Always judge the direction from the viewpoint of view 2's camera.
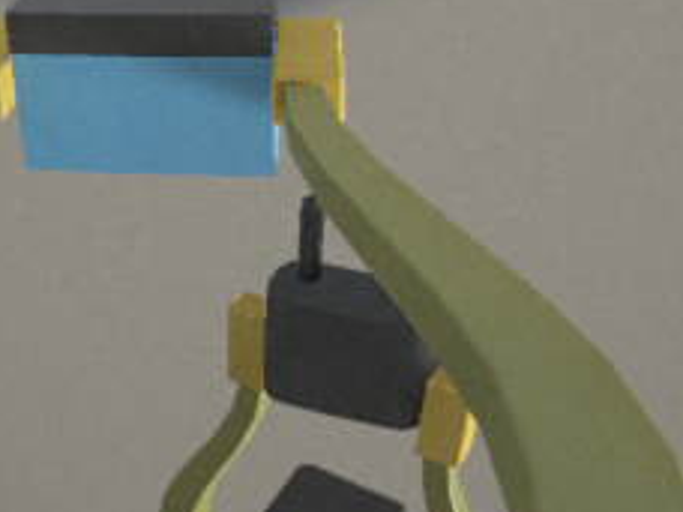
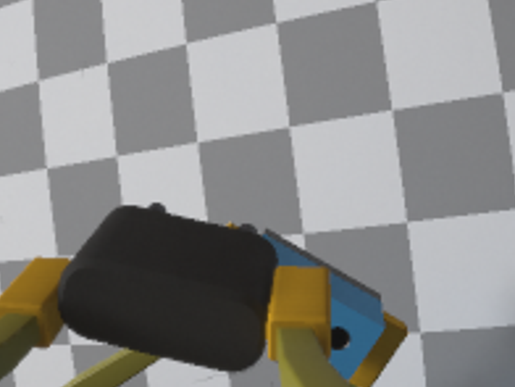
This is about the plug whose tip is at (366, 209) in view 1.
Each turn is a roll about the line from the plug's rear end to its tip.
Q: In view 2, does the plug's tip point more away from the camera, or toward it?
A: away

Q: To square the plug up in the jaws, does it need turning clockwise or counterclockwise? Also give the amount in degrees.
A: counterclockwise, 11.9°
